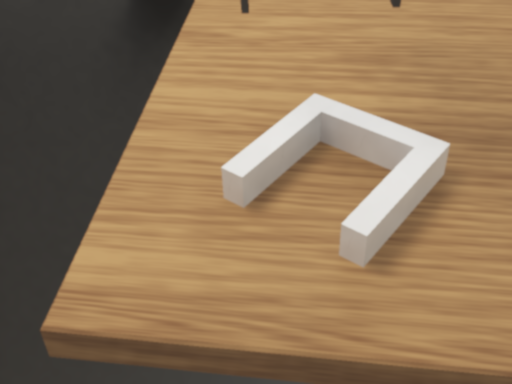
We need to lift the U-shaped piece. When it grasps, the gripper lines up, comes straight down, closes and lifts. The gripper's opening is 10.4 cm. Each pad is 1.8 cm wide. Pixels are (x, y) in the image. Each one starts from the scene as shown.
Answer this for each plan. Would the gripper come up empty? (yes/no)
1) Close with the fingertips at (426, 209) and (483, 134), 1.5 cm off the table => yes
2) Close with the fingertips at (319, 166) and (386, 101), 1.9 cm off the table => no
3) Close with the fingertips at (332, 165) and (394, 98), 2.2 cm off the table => no
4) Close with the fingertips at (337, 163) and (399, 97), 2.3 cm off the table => no
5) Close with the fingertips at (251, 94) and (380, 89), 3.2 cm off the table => yes
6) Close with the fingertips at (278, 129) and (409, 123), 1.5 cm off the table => yes
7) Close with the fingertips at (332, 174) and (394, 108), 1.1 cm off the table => no
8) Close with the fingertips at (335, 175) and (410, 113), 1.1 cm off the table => no
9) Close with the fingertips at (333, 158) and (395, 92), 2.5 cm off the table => no
